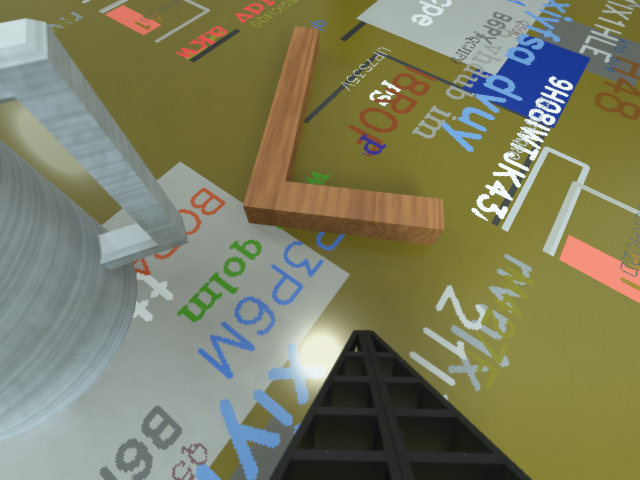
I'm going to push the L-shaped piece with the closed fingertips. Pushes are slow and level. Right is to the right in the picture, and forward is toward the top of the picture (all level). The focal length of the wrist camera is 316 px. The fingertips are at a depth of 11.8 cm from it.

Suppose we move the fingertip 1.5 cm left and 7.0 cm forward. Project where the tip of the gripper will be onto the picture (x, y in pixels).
(321, 184)

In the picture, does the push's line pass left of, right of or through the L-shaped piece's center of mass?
Through it

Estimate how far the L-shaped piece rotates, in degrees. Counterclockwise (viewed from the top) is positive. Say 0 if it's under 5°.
0

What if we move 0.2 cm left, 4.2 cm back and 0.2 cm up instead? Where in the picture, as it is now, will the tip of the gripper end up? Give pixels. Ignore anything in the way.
(364, 476)

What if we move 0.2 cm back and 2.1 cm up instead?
(372, 330)
